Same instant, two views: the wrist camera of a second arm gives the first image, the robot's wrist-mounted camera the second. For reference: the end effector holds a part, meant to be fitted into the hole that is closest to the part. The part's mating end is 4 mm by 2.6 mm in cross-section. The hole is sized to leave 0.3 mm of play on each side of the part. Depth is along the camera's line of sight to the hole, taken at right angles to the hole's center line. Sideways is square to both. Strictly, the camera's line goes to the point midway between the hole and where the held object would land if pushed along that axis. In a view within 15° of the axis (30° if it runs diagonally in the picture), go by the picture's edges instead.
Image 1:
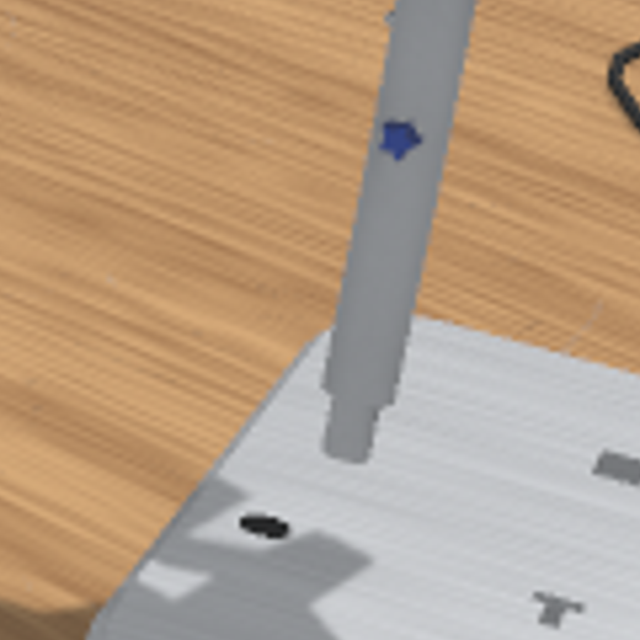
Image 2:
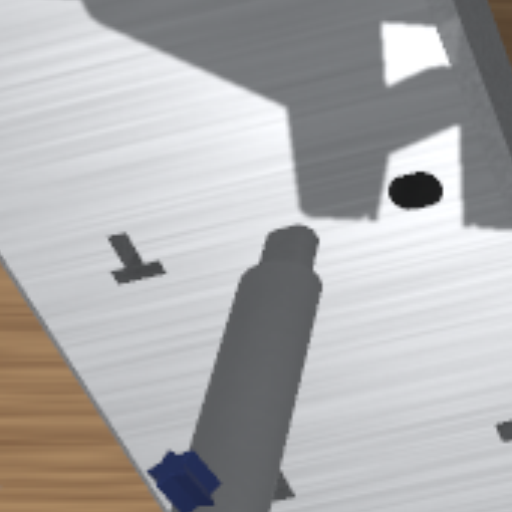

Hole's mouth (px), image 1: (265, 526)
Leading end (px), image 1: (345, 455)
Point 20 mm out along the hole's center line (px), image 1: (293, 319)
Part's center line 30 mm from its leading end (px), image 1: (417, 99)
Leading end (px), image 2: (292, 239)
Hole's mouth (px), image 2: (415, 191)
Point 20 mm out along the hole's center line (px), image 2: (369, 318)
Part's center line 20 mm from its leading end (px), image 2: (241, 431)
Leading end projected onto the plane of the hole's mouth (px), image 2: (324, 175)
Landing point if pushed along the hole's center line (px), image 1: (328, 566)
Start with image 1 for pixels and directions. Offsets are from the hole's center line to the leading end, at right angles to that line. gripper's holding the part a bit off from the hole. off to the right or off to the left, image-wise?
to the right
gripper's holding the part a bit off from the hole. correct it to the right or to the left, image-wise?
to the left
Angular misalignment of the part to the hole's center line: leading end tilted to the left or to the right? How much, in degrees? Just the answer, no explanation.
Left, 3.3°
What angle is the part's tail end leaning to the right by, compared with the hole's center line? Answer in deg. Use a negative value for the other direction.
3.3
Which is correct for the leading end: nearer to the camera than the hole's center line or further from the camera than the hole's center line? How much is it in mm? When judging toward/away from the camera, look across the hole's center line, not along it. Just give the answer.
Nearer, 5 mm
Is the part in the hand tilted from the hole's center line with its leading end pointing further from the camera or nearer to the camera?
Nearer
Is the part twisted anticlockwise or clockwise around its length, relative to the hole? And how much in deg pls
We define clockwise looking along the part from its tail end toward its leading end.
Anticlockwise, 1.5°
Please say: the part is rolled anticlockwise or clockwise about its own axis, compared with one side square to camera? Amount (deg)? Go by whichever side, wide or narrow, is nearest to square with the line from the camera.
Hard to tell from this view: probably between 33.0° clockwise and 16.0° anticlockwise. A closer look or another angle would help.
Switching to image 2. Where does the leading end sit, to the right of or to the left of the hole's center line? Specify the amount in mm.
Left, 7 mm
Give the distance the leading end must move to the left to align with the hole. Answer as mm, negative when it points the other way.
-7
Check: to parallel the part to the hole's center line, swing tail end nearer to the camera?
Yes
